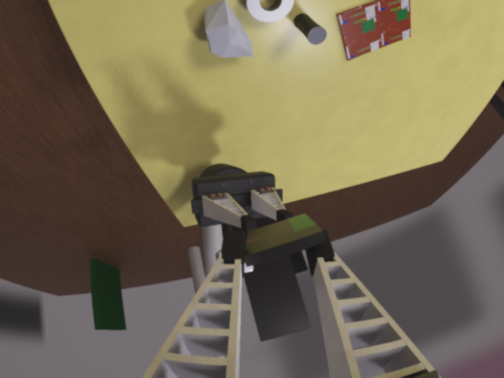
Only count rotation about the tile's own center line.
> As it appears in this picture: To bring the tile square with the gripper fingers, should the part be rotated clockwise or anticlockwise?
clockwise
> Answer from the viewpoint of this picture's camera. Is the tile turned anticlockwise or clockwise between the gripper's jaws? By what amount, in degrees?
18° anticlockwise
